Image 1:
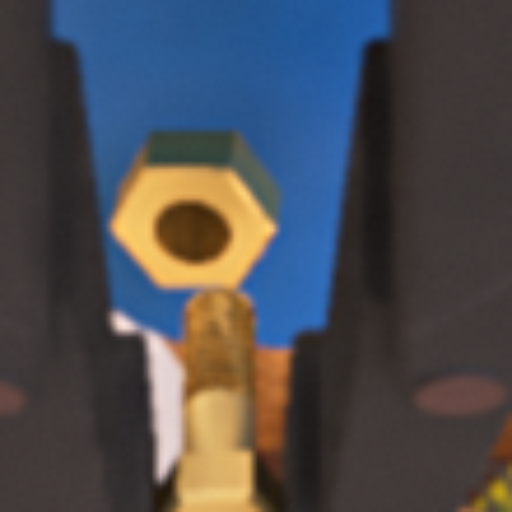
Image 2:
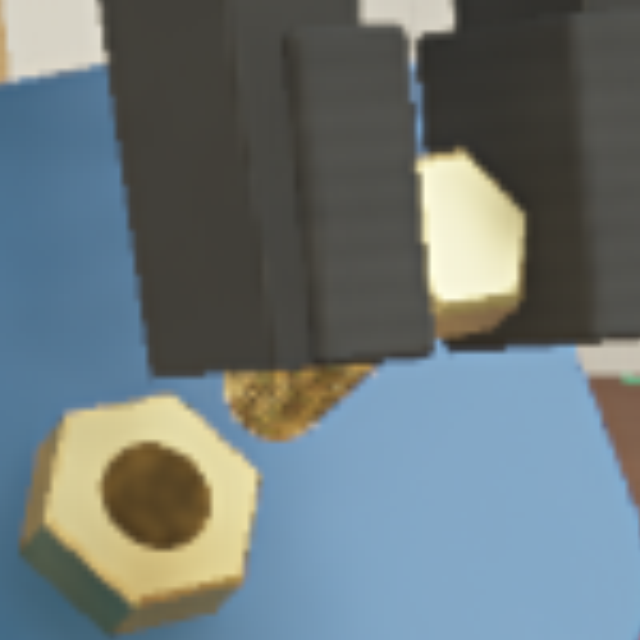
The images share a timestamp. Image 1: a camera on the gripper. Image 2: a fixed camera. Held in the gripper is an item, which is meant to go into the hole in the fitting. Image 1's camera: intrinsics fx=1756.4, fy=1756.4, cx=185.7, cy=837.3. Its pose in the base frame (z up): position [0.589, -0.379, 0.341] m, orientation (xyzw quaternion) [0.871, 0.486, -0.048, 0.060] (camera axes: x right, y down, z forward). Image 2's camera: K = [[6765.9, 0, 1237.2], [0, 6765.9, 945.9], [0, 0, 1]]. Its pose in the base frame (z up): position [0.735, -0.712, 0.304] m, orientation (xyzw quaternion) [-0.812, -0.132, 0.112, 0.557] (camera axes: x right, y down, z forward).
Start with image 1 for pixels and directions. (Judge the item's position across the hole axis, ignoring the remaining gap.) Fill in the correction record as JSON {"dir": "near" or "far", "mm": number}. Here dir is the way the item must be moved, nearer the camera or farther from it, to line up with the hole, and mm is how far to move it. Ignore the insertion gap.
{"dir": "far", "mm": 1.8}
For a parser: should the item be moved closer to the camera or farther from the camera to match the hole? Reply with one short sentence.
It should be moved farther from the camera.
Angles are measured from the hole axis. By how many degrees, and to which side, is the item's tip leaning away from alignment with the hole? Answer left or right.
6 degrees, left
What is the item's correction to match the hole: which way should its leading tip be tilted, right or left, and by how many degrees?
Right, 6 degrees
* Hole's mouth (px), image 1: (192, 232)
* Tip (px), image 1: (219, 313)
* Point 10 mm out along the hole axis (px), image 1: (177, 314)
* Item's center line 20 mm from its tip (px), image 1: (219, 499)
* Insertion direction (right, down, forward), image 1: [0.12, -0.85, 0.51]
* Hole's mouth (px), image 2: (156, 496)
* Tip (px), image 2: (268, 397)
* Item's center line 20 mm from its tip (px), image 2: (424, 257)
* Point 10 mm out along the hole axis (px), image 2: (211, 431)
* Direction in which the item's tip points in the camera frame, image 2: [-0.54, 0.33, 0.77]
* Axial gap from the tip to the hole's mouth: 0.0110 m
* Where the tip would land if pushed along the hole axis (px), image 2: (206, 468)
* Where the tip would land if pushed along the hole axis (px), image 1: (234, 223)
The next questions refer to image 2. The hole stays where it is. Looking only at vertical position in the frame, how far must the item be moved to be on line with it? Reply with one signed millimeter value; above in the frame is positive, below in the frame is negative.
-2.4 mm
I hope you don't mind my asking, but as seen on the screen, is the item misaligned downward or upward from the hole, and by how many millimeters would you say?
Upward, 2.4 mm
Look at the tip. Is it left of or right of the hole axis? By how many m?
Right, 0.0030 m
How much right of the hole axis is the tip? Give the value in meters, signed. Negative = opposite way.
0.0030
